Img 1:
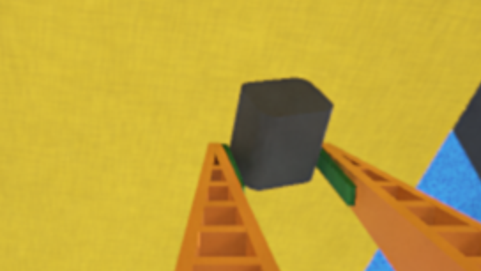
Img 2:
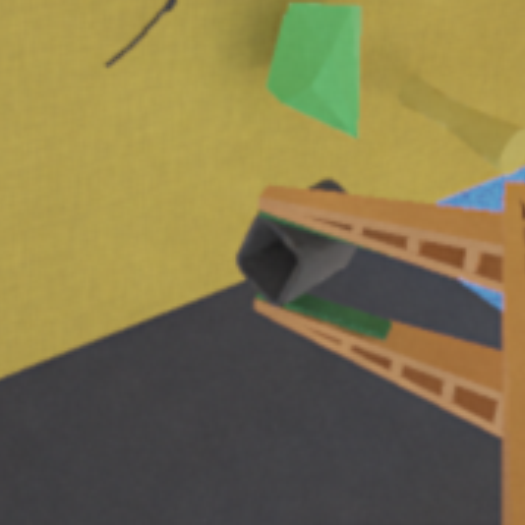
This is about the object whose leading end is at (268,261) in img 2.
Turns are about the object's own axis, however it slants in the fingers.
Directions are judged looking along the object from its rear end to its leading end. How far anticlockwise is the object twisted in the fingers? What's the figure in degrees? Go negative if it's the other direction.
19.0
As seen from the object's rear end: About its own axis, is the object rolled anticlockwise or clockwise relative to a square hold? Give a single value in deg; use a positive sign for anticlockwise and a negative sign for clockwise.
19.0
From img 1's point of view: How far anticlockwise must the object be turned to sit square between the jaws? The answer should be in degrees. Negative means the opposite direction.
-19.0
